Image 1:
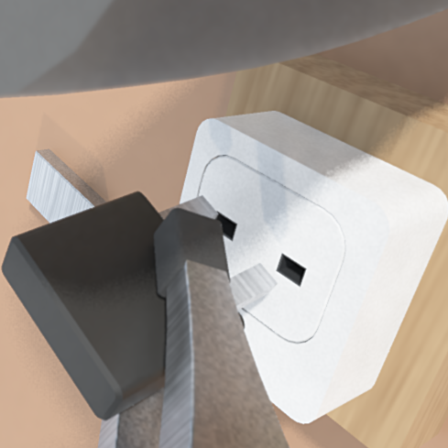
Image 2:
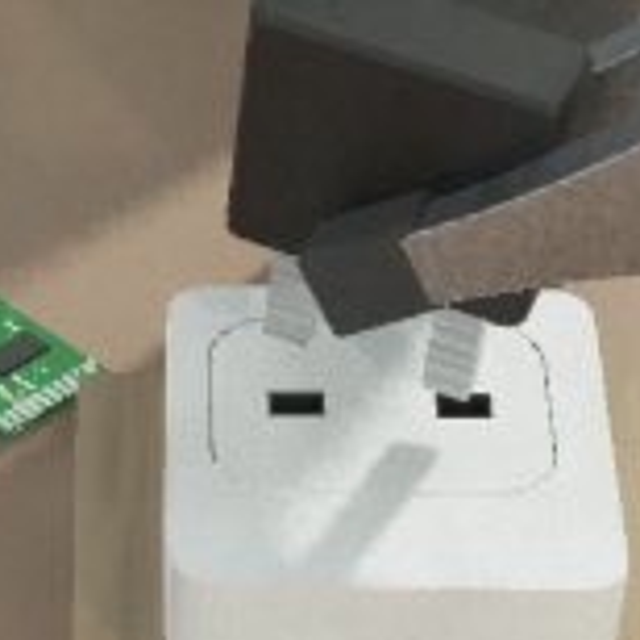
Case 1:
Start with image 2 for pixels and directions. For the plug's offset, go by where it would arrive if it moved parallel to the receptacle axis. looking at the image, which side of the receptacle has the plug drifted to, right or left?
left
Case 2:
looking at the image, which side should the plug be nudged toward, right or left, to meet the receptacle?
right
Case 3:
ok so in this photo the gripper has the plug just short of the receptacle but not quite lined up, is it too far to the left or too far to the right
too far to the left
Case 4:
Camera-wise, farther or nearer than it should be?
Farther
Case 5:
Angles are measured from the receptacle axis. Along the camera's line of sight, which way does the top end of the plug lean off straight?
Toward the camera
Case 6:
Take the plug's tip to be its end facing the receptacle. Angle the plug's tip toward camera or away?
toward
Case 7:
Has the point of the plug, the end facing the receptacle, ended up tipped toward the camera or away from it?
Away from it
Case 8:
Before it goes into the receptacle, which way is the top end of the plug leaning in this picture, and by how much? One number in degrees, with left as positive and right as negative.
-3°
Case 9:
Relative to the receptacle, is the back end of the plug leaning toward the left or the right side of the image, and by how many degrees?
Toward the right side, 3 degrees
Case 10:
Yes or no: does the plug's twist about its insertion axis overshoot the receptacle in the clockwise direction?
Yes
